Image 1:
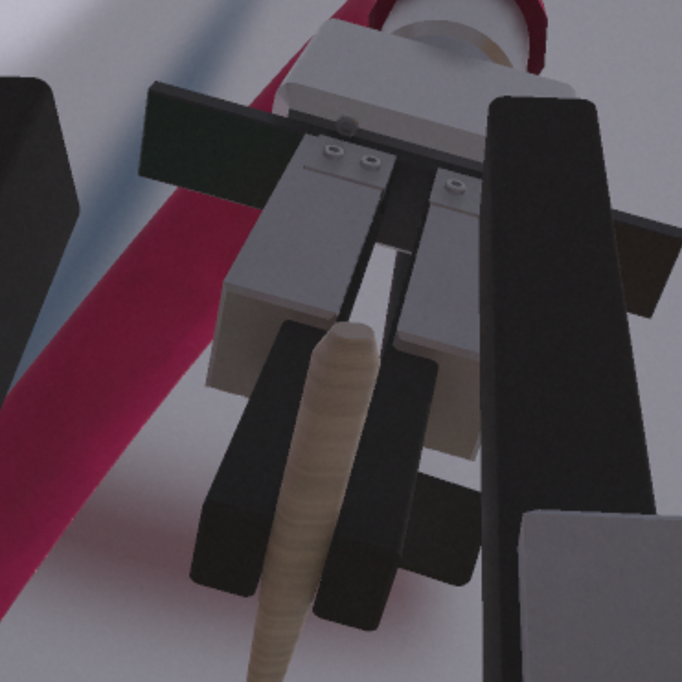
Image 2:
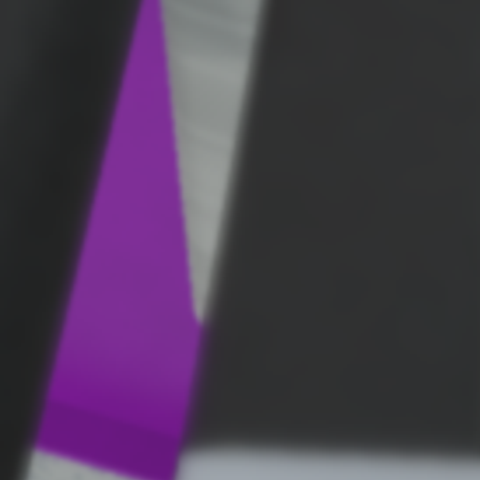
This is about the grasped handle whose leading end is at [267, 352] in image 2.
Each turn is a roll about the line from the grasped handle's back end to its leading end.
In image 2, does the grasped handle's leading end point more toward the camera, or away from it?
Away
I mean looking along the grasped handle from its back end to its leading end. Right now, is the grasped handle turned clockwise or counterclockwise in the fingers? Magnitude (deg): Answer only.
22° clockwise
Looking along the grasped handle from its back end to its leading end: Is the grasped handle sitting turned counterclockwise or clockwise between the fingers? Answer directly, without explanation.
Clockwise
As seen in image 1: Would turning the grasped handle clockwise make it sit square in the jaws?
Yes
